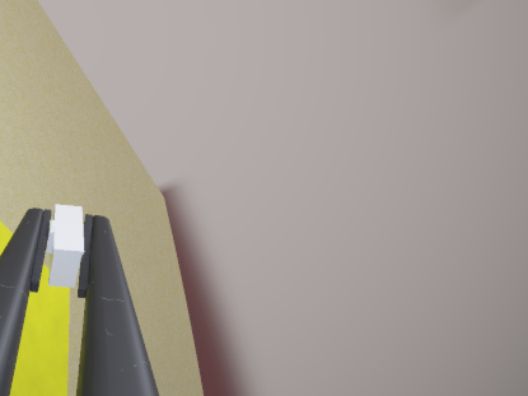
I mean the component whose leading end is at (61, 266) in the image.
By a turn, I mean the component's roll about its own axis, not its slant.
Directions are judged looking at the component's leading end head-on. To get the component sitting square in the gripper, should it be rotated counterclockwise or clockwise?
Counterclockwise

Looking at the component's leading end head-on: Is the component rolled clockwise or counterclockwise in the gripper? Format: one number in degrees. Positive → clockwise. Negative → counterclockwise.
5
